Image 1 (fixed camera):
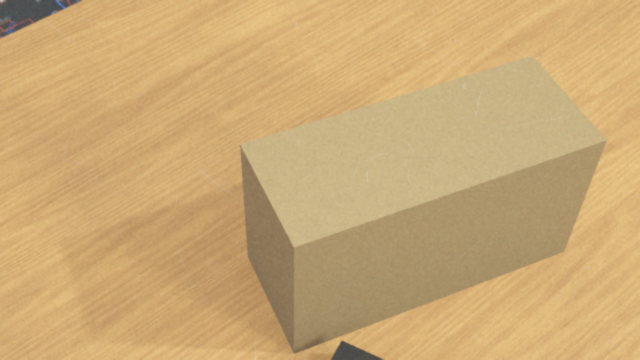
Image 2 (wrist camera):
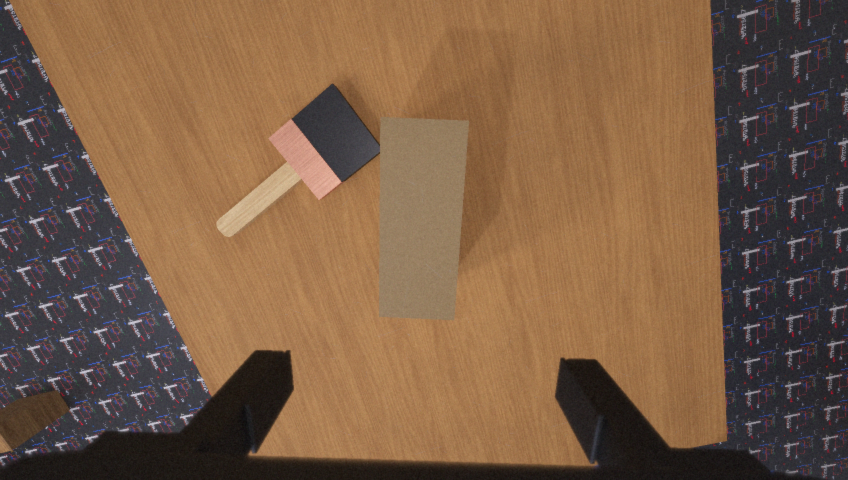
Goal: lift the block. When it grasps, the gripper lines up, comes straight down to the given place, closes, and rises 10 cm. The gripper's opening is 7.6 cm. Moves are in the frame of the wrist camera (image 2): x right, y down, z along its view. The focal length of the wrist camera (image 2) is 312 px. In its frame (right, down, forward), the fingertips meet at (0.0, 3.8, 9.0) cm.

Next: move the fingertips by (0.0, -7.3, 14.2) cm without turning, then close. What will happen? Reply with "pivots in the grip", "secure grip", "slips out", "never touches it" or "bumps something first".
secure grip

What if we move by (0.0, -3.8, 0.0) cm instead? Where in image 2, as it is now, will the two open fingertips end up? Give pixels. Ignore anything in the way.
(292, 239) and (557, 245)

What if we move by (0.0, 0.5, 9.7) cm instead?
(360, 311) and (487, 314)

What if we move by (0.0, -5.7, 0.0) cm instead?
(292, 171) and (557, 176)

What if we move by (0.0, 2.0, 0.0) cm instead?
(292, 439) and (557, 447)

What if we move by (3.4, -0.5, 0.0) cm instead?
(411, 350) and (676, 357)

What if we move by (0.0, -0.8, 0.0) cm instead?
(292, 341) and (557, 348)

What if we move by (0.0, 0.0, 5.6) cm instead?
(342, 320) and (505, 324)
